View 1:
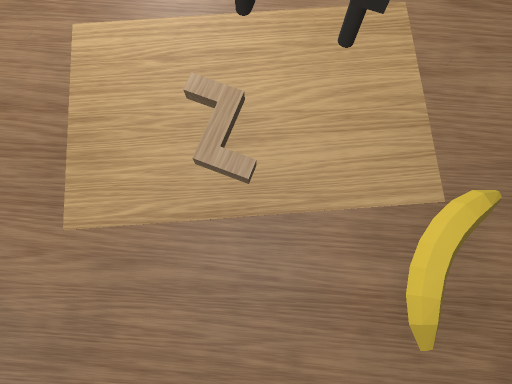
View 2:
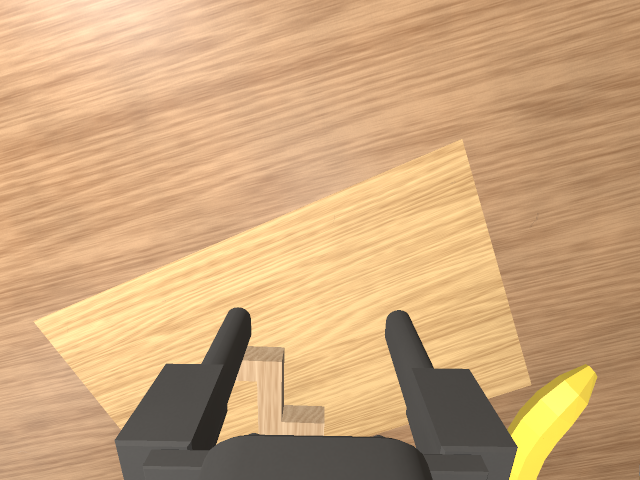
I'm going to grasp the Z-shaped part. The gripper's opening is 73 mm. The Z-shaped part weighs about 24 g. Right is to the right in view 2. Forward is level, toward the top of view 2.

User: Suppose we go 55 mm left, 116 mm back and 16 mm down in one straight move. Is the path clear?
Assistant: Yes.
